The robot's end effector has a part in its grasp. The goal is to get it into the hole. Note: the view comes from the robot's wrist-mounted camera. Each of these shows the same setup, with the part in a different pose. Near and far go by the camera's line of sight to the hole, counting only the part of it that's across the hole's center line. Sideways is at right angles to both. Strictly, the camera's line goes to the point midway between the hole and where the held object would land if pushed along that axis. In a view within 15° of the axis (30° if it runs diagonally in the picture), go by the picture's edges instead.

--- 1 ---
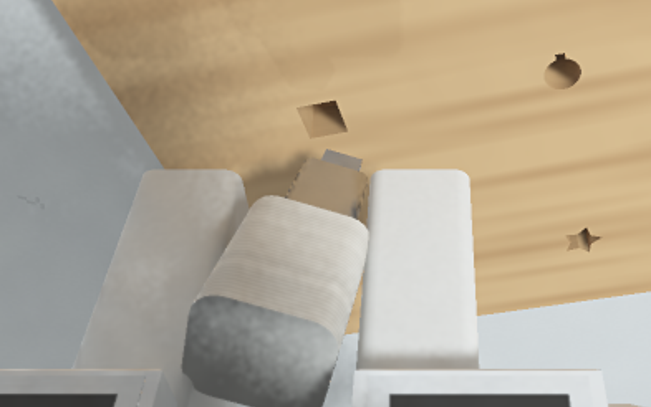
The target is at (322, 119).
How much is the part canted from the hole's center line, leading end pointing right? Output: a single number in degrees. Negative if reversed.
8
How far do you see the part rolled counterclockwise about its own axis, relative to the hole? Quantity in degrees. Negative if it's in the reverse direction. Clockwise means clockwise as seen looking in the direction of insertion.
-28
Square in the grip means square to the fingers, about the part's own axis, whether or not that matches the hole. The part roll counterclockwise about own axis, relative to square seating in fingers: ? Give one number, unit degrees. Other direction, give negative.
-16
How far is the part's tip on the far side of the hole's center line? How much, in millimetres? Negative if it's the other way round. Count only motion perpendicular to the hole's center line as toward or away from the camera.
1.1
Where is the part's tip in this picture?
(340, 169)
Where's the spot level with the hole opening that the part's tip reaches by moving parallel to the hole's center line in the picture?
(344, 130)
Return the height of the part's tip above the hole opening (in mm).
6.6

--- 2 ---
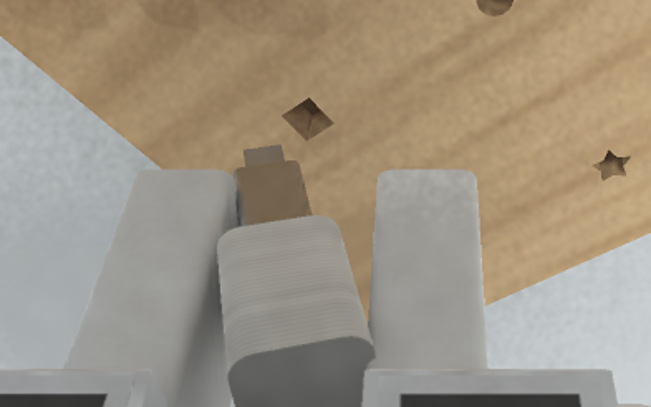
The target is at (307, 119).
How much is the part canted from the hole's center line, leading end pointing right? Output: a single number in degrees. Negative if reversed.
-13
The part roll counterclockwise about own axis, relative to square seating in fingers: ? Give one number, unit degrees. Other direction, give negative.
1
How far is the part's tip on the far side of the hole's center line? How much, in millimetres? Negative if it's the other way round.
-2.4
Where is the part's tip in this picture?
(264, 162)
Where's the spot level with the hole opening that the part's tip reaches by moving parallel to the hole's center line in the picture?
(283, 96)
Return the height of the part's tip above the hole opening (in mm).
12.7

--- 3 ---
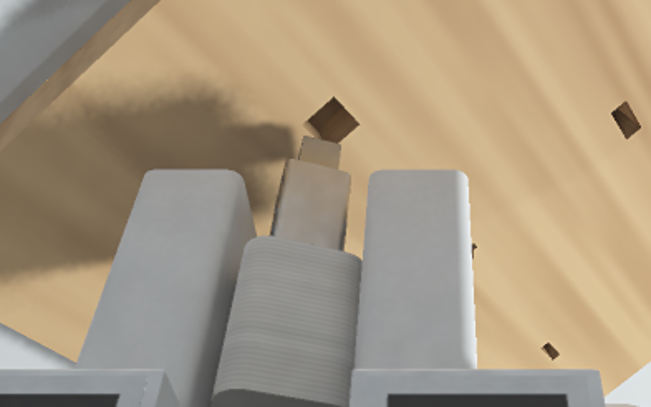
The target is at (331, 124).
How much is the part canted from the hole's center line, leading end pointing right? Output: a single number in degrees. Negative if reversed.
23
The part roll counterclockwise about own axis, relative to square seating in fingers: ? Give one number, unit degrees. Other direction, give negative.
-18
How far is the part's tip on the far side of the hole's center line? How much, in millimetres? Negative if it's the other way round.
0.8
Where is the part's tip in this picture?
(318, 153)
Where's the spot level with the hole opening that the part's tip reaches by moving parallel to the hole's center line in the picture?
(312, 142)
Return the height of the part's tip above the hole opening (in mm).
2.7

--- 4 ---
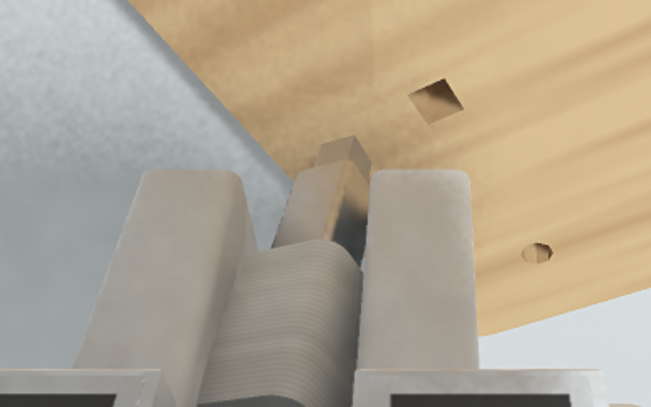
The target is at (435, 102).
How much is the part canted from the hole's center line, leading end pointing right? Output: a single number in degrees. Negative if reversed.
5
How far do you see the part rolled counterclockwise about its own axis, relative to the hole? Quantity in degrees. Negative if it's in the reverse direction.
-5
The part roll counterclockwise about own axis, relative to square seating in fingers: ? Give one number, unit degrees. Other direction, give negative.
24
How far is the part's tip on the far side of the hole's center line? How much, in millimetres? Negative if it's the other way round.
3.4
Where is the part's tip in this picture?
(347, 152)
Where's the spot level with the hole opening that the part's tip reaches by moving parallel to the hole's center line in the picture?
(352, 117)
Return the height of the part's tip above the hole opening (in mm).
6.0

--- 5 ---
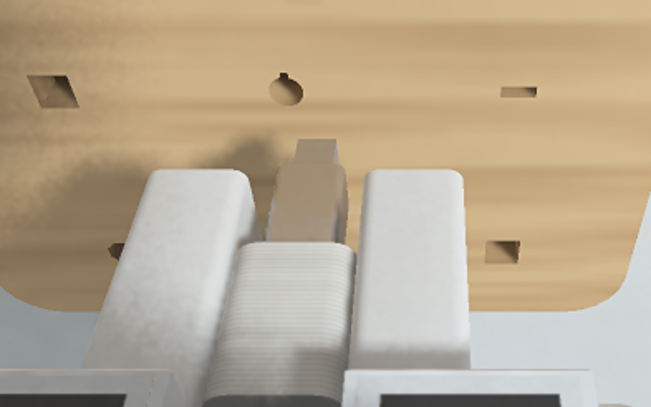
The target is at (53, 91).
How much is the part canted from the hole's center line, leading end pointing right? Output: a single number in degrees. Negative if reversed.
0
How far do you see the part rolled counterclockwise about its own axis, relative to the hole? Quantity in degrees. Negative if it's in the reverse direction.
0
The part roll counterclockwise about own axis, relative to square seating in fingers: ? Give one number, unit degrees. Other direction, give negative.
0
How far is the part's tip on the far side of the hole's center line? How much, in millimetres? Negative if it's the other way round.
-14.8
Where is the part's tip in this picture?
(319, 153)
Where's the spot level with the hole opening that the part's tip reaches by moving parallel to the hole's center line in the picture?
(328, 91)
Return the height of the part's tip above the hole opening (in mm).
11.2

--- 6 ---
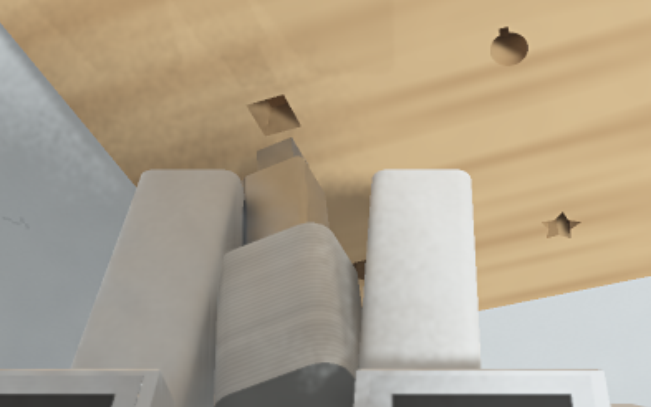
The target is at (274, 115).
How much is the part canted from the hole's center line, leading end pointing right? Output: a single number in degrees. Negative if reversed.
-8
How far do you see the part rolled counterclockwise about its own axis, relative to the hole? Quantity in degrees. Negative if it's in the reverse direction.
1
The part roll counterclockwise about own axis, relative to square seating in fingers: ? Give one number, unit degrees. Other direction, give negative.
19
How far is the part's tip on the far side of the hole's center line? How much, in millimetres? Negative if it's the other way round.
0.0
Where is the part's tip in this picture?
(283, 157)
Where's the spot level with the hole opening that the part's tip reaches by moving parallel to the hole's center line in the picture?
(290, 120)
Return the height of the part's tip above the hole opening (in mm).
6.4
